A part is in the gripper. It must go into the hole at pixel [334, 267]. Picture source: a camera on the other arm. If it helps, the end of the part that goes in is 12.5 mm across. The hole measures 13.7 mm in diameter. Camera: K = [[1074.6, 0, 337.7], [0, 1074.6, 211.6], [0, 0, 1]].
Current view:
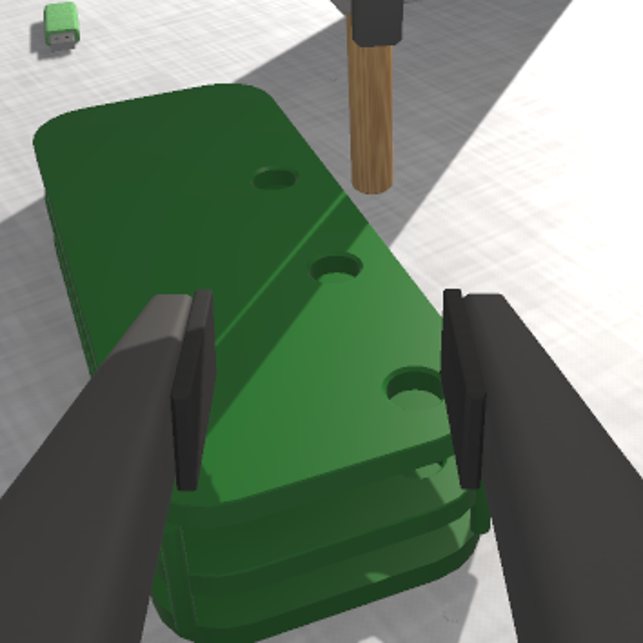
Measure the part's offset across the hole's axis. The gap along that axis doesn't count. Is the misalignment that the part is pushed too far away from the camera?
Yes

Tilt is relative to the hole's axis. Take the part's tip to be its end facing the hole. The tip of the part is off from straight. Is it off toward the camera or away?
away

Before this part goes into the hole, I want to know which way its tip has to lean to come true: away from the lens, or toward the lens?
Toward the lens

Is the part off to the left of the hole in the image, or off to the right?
It's off to the right.
